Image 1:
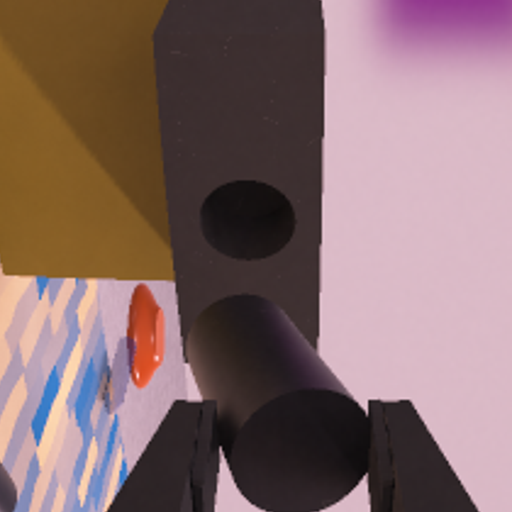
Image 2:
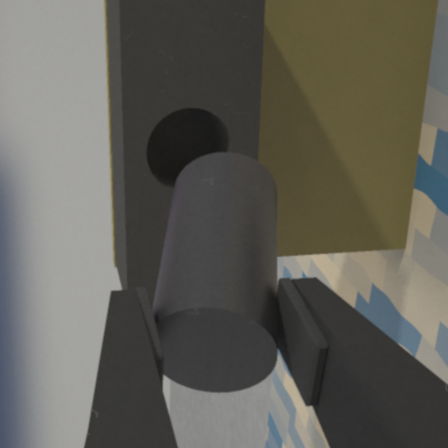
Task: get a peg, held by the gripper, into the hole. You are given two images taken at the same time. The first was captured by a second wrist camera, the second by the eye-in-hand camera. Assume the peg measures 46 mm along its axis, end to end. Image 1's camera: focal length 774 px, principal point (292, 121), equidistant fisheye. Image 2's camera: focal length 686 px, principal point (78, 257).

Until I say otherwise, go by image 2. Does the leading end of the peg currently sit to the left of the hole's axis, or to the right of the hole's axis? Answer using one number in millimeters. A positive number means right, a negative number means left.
-0.7
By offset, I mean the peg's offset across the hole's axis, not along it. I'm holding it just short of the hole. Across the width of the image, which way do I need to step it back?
To the right.
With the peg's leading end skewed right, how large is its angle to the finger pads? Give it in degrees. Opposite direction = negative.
15
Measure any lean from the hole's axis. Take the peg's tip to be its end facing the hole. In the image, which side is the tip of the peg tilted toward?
Right
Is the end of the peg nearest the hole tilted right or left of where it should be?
right
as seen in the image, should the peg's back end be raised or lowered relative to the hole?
it should be raised.
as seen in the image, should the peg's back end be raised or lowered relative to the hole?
it should be raised.
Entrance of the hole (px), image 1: (247, 221)
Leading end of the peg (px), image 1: (241, 346)
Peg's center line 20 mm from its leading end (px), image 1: (264, 386)
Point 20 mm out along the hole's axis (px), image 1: (243, 270)
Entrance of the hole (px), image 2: (189, 151)
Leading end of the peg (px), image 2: (224, 194)
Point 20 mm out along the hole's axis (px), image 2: (203, 168)
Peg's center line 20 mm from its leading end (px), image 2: (219, 254)
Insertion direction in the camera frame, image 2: [-0.04, -0.36, 0.93]
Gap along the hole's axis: 45.3 mm
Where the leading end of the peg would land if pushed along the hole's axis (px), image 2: (186, 150)
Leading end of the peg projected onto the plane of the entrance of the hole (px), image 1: (250, 222)
